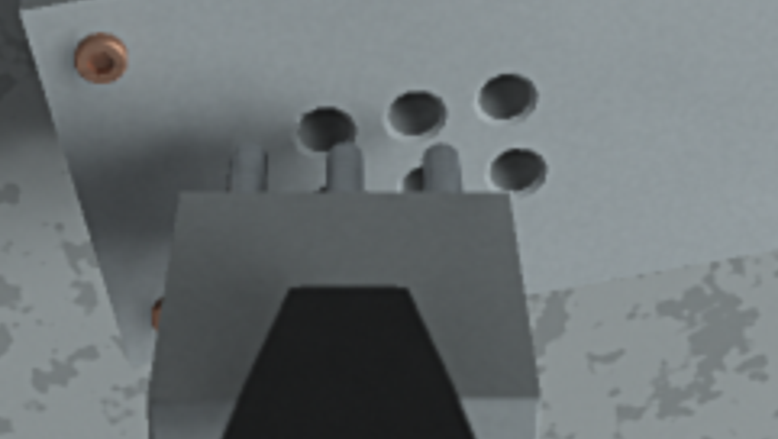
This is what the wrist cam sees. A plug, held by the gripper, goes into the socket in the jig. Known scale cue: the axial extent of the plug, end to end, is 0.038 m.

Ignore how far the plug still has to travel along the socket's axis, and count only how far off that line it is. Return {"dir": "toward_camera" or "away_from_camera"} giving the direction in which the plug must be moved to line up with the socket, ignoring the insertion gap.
{"dir": "away_from_camera"}
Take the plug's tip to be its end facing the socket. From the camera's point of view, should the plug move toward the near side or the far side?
Toward the far side.
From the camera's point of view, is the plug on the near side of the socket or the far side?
The near side.
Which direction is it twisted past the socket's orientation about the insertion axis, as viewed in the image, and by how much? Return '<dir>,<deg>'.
clockwise,9.5
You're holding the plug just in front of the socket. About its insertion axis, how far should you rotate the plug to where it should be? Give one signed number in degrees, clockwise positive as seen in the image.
-9.5°
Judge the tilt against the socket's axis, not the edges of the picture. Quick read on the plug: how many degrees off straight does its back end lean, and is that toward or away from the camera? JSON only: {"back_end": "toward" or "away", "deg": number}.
{"back_end": "toward", "deg": 5.4}
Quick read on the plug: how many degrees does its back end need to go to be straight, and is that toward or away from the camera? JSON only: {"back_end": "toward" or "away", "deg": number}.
{"back_end": "away", "deg": 5.4}
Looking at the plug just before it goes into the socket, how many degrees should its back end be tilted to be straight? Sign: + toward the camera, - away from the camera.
-5.4°
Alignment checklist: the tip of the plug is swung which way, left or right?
right
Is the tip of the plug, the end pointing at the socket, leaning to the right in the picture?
Yes
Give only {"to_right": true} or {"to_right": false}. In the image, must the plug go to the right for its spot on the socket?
{"to_right": true}
